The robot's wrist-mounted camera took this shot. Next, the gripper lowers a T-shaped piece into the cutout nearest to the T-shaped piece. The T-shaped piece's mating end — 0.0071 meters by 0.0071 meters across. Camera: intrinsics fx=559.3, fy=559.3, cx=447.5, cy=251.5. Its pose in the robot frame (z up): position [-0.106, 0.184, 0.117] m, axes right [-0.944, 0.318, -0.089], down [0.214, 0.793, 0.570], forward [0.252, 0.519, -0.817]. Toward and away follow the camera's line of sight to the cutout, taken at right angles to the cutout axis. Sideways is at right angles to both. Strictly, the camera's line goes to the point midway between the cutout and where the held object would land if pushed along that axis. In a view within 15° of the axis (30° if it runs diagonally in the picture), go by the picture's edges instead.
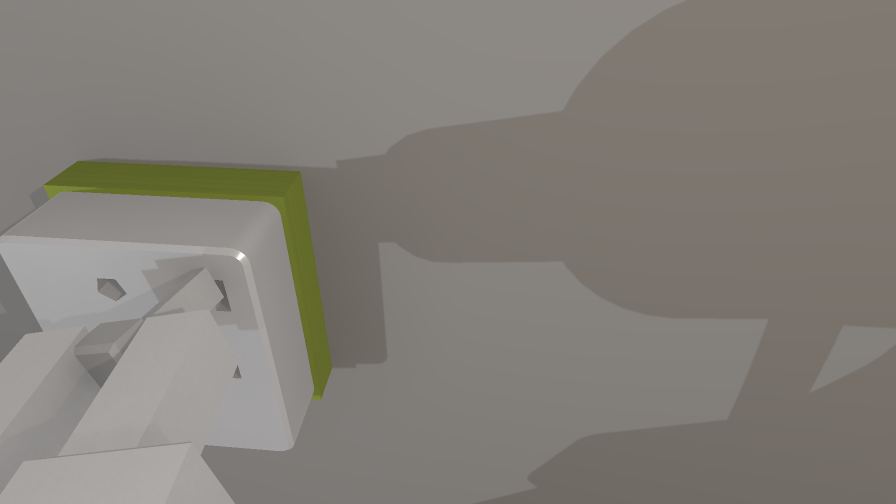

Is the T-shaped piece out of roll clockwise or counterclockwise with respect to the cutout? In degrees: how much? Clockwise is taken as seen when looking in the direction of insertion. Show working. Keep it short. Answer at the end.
Across its tip, its midline runs from [192, 269] to [210, 298]
Matched to the cutout, that would run from [197, 269] to [205, 298]
So it's rolled about 19° counterclockwise
So: counterclockwise, 19°
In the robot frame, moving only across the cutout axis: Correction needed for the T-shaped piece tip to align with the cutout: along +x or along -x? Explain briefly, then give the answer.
Move right ≈ 2.2 mm, along [-0.54, 0.84, 0.00]
Move farther from the camera ≈ 2.7 mm, along [0.84, 0.54, 0.00]
x: 2.2 × -0.54 + 2.7 × 0.84 = 1.1 mm
So: +x
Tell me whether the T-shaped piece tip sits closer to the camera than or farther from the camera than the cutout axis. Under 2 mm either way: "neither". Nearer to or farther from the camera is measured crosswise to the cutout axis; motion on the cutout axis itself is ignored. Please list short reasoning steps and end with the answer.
Tip at [201, 284], cutout at [207, 295]
Gap along the axis ≈ 0.8 mm
Pushed straight in, it lands at [203, 281]
Its miss has a component of 9.5 px closer to the camera
Scale that way ≈ 3.54 px/mm
Offset = 9.5 / 3.54 = 2.7 mm
So: closer
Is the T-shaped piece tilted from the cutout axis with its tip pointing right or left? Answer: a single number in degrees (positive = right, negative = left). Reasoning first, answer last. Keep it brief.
Tip at [201, 284]
20 mm back along its center line: [127, 352]
If it were straight, that would be at [147, 357]
The difference has a component of 19.9 px left
At about 6.36 px/mm, that's 19.9 / 6.36 = 3.1 mm
Its rear end leans asin(3.1 / 20) = 9° that way, so its tip points right
So: 9
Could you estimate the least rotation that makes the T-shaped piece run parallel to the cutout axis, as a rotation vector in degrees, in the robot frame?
[-5, -9, 0]
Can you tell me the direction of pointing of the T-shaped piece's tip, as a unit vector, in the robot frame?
[-0.16, 0.08, -0.98]
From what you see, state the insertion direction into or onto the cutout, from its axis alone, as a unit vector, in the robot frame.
[0.00, 0.00, -1.00]
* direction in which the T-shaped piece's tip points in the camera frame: [0.26, -0.53, 0.81]
